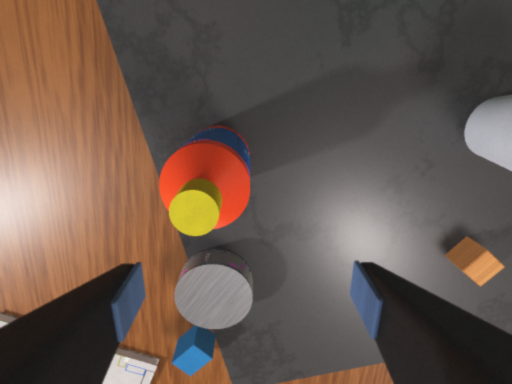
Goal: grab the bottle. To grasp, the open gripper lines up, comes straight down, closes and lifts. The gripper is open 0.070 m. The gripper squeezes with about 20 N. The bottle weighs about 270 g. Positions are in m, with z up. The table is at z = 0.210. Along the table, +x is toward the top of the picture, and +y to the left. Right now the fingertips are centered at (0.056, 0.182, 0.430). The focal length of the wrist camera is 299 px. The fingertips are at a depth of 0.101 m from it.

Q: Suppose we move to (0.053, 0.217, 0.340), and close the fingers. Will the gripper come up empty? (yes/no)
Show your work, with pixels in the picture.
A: Open fingertips: (135, 196) and (248, 196)
Their height above the table: 0.130 m
Way in: clear.
The fingers overlap it by 0.020 m from their tips.
Width at the pads: 0.028 m
Once gripped, the pads press on it head-on.
Weight: about 270 g
Center of mass: (212, 172), 0.002 m horizontally from the middle of where it's gripped
The pads can hold that.
Answer: no
